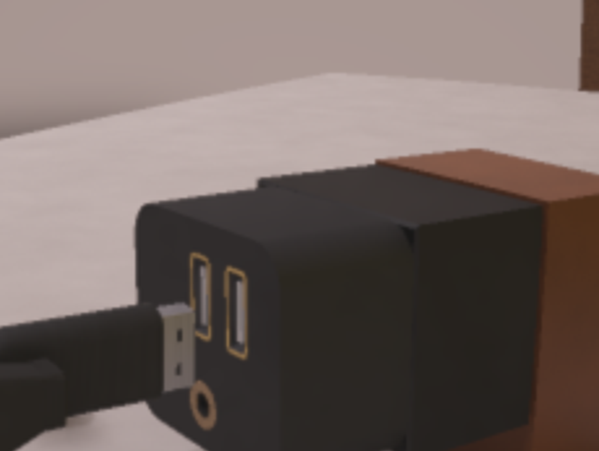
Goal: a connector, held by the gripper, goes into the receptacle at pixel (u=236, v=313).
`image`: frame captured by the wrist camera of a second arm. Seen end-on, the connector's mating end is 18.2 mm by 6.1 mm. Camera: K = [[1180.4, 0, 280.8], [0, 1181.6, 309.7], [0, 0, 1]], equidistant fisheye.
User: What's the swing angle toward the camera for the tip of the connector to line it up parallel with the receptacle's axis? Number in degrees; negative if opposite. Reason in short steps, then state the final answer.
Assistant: If it were straight, the connector would be seen about 62° from end-on
It's seen about 65° from end-on
Its back end leans 65 - 62 = 3° away from the camera, so its tip points toward the camera
Answer: -3
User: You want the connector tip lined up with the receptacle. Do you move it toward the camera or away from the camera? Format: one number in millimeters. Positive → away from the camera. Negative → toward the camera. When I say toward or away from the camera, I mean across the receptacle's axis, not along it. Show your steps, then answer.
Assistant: Tip at (188, 344), receptacle at (236, 313)
Gap along the axis ≈ 15.4 mm
Pushed straight in, it lands at (246, 332)
Its miss has a component of 6.4 px toward the camera
Scale that way ≈ 2.22 px/mm
Offset = 6.4 / 2.22 = 2.9 mm
Answer: +2.9
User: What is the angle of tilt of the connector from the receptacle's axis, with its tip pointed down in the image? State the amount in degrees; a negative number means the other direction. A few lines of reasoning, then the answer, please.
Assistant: Tip at (188, 344)
30 mm back along its center line: (63, 367)
If it were straight, that would be at (66, 370)
The difference has a component of 2.8 px up in the image
At about 4.73 px/mm, that's 2.8 / 4.73 = 0.6 mm
Its back end leans asin(0.6 / 30) = 1° that way, so its tip points down in the image
Answer: +1
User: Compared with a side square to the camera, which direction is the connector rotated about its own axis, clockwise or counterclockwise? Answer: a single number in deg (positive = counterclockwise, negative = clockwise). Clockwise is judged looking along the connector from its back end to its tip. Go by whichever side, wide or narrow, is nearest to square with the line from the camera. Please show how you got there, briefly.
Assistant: Across its tip, its midline runs from (188, 381) to (189, 306)
Square to the camera, that would run from (196, 384) to (181, 304)
So it's rolled about 26° clockwise
Answer: -26
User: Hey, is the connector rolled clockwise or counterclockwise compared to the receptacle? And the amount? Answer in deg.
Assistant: clockwise, 5°
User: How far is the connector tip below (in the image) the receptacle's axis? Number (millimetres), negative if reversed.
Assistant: +4.9
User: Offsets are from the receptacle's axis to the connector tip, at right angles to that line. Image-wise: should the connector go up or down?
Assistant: Up
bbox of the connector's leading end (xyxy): [182, 301, 195, 386]
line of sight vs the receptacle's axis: 59°
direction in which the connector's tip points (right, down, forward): [0.86, -0.15, 0.50]
